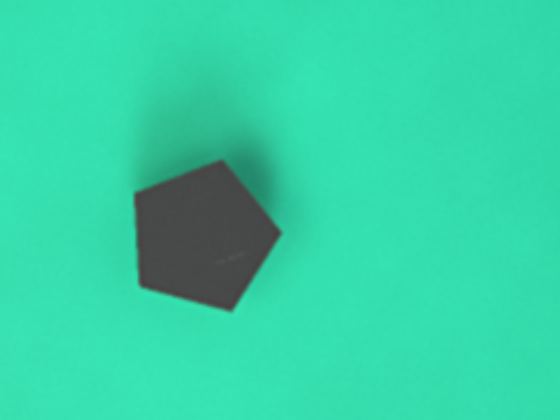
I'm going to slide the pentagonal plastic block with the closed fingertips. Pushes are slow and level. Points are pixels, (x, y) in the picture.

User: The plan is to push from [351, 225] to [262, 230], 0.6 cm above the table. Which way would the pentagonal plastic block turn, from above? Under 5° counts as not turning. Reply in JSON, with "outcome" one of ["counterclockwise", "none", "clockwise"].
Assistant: {"outcome": "none"}
